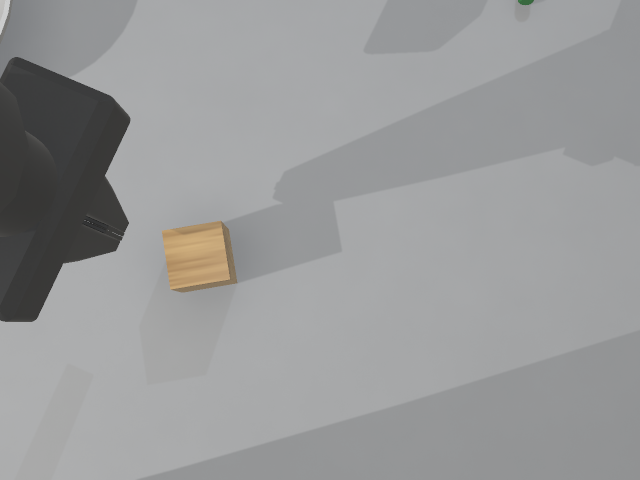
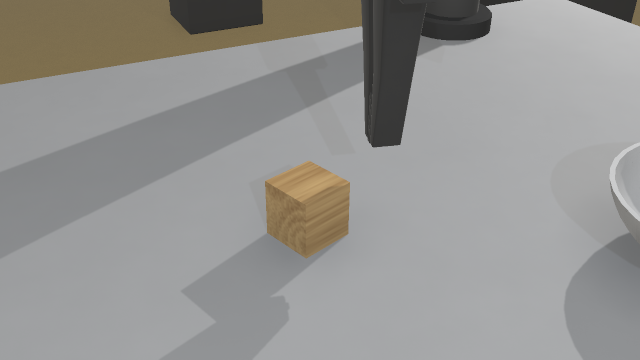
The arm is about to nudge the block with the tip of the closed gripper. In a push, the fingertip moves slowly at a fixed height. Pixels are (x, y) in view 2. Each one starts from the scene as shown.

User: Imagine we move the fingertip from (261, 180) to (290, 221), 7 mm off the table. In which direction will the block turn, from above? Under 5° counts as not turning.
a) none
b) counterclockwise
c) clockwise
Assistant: b

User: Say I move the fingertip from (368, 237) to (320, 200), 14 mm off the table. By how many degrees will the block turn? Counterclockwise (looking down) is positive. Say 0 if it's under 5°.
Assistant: 57

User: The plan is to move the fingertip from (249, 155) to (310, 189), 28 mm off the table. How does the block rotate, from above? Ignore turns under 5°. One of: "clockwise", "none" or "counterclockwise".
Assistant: clockwise

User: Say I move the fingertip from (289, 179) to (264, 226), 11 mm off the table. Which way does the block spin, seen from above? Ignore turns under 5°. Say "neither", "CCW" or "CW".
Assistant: CCW

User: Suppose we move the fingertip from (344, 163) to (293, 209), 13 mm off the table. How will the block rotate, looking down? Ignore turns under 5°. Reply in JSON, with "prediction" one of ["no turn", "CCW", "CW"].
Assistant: {"prediction": "CCW"}

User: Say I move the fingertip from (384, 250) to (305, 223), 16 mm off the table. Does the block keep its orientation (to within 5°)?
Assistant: No.

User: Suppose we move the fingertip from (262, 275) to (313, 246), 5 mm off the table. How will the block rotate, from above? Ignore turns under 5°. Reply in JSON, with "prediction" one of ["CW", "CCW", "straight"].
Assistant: {"prediction": "CCW"}

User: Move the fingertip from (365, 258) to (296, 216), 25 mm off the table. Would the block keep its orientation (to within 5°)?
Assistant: No

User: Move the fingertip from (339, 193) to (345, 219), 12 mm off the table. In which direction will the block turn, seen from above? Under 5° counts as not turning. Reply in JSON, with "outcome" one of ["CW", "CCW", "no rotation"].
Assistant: {"outcome": "CW"}
